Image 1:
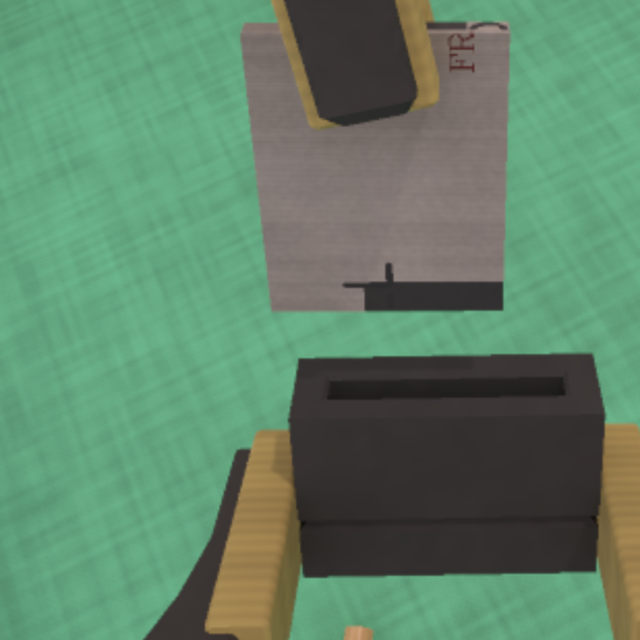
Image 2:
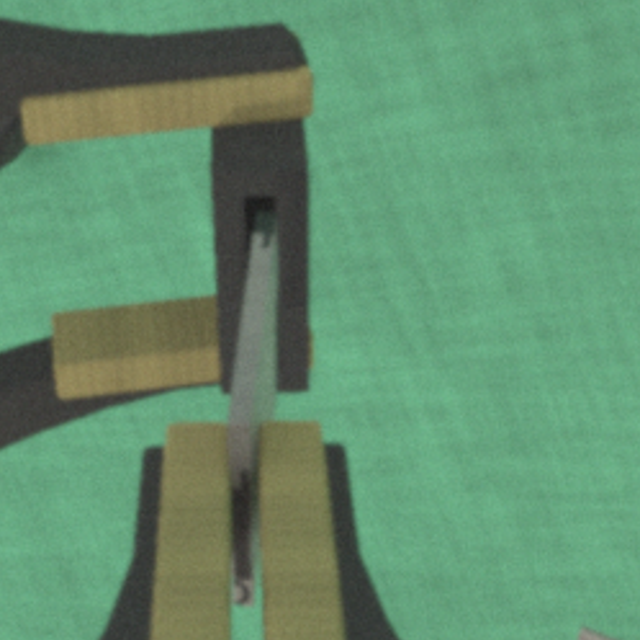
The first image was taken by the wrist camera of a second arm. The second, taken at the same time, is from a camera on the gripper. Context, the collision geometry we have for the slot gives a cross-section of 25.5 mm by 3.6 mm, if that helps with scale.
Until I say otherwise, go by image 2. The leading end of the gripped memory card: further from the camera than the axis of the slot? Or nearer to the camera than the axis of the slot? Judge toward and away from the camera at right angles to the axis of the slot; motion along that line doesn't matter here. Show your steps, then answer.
Image 2: leading end at [267, 300], slot at [262, 288]
Image 1: leading end at [387, 306], slot at [446, 385]
Let g be the gap along the axis, d the offset away from image 2's camera, and s the offset to the right in image 2
s ≈ 0.5 mm
In image 2 it looks 1.4 mm out along the axis: 0.62 g + 0.79 d = 1.4
In image 1 it looks 8.2 mm out along the axis: 0.81 g + 0.01 d + 0.59 s = 8.2
Solving: g = 9.8 mm, d = -5.9 mm
Answer: nearer
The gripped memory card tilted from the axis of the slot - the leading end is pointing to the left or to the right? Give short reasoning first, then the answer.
Leading end at [267, 300]
30 mm back along its center line: [243, 503]
If it were straight, that would be at [277, 502]
The difference has a component of 34.3 px to the left
At about 10.72 px/mm, that's 34.3 / 10.72 = 3.2 mm
Its rear end leans asin(3.2 / 30) = 6° that way, so its leading end points to the right
Answer: right
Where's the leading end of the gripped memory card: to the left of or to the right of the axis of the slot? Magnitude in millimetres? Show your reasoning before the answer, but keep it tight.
Leading end at [267, 300], slot at [262, 288]
Gap along the axis ≈ 9.9 mm
Pushed straight in, it lands at [265, 246]
Its miss has a component of 4.6 px to the right
Scale that way ≈ 8.56 px/mm
Offset = 4.6 / 8.56 = 0.5 mm
Answer: 0.5 mm right
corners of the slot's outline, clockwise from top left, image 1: [329, 377], [562, 373], [566, 393], [326, 397]
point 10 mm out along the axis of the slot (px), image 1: [445, 306]
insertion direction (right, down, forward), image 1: [0.01, 0.88, 0.47]
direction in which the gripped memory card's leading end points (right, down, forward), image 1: [0.01, 0.83, 0.56]
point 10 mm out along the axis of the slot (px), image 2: [265, 343]
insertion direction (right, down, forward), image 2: [-0.02, -0.54, 0.84]
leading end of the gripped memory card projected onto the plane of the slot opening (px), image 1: [390, 383]
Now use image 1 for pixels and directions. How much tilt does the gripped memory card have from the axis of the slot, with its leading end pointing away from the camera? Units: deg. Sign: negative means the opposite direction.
6
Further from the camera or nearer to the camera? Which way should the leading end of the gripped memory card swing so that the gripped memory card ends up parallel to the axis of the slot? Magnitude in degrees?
6° nearer
